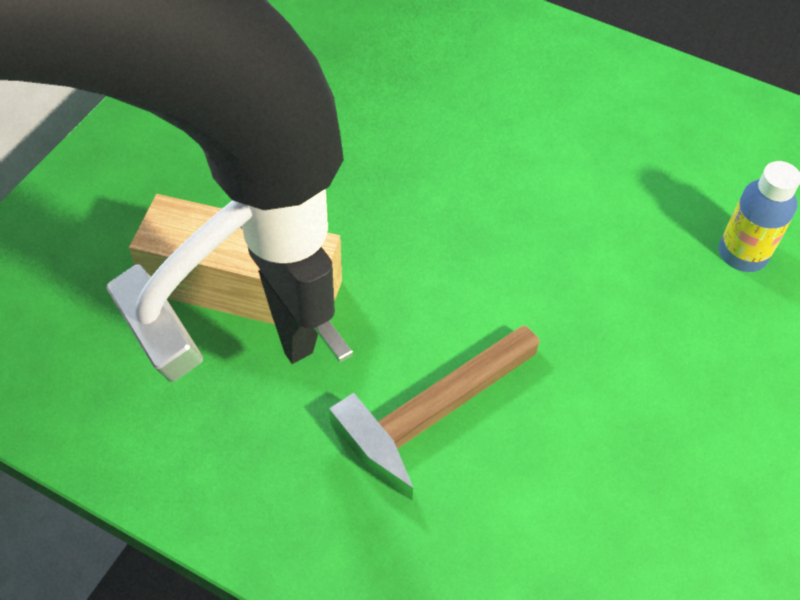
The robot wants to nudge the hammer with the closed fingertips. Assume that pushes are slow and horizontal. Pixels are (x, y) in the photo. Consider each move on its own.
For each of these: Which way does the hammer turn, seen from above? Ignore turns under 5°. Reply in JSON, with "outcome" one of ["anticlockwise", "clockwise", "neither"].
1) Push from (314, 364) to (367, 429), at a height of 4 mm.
{"outcome": "neither"}
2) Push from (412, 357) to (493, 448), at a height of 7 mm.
{"outcome": "clockwise"}
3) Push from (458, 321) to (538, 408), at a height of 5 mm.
{"outcome": "clockwise"}
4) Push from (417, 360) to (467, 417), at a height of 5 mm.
{"outcome": "clockwise"}
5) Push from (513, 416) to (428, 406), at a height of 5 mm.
{"outcome": "anticlockwise"}
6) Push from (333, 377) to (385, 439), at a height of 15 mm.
{"outcome": "neither"}
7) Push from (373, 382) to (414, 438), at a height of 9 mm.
{"outcome": "clockwise"}
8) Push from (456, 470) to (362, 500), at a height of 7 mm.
{"outcome": "clockwise"}
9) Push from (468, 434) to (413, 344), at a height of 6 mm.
{"outcome": "anticlockwise"}
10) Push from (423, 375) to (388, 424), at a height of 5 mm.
{"outcome": "clockwise"}
